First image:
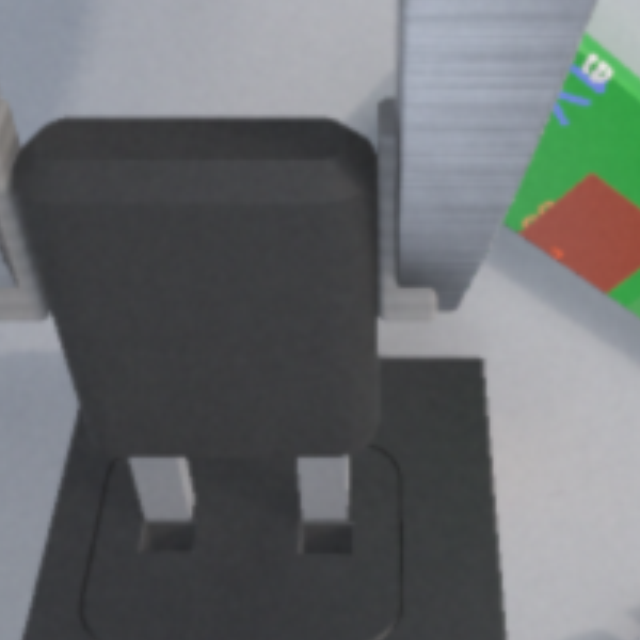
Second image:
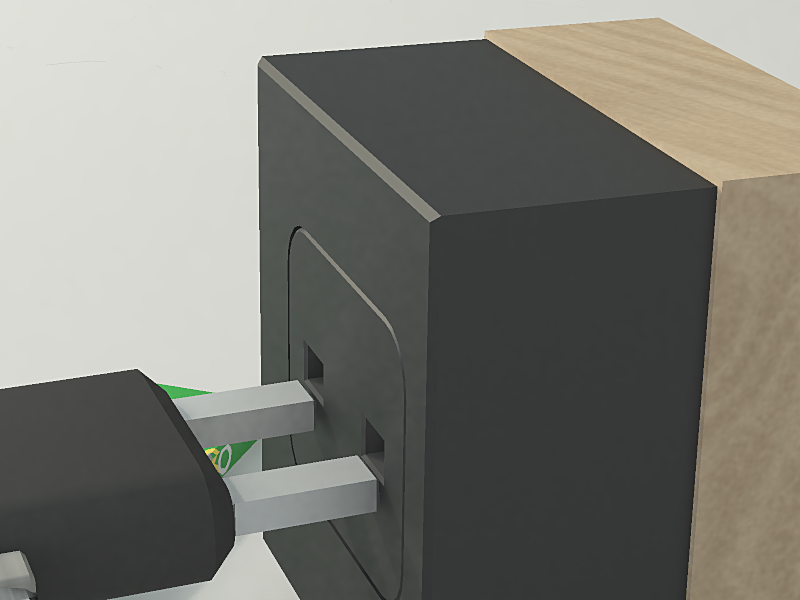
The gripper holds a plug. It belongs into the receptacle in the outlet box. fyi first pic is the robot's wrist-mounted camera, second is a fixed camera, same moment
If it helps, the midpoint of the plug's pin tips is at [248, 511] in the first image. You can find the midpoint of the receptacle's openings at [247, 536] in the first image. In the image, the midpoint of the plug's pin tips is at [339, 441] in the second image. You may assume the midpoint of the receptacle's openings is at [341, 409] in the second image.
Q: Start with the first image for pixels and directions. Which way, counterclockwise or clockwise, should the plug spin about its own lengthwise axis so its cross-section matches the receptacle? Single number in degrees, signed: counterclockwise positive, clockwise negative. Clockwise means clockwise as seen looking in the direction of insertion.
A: 0
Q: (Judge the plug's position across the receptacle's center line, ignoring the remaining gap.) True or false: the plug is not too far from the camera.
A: False
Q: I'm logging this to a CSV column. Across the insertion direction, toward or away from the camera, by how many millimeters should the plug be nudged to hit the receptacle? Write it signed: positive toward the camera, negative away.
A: 4.0
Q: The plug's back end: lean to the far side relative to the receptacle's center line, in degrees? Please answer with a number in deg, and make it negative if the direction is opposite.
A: 1
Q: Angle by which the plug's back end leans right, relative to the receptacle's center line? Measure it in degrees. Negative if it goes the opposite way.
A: -1
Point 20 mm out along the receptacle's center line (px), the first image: [235, 446]
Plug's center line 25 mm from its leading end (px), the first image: [230, 392]
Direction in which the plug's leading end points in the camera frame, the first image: [0.00, 0.68, 0.73]
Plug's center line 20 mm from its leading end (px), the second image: [172, 469]
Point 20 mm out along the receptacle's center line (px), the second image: [173, 432]
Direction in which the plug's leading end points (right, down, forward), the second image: [0.94, -0.13, 0.33]
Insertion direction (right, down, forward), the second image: [0.94, -0.11, 0.32]
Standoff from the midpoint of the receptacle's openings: 0.4 mm
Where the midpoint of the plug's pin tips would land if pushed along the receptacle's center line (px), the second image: [342, 441]
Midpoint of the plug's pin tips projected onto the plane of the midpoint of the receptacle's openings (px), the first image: [248, 512]
